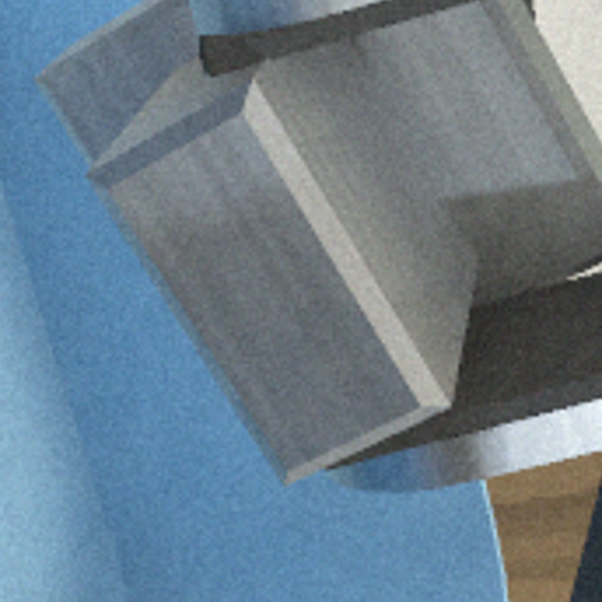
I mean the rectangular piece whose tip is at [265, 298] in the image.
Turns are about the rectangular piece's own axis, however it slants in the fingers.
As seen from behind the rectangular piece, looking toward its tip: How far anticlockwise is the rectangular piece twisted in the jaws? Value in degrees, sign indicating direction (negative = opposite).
-16
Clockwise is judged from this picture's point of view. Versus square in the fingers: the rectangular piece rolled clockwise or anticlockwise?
Anticlockwise
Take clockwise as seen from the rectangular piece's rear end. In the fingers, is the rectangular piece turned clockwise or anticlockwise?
Clockwise
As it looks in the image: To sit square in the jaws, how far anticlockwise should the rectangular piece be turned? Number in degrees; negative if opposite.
-16
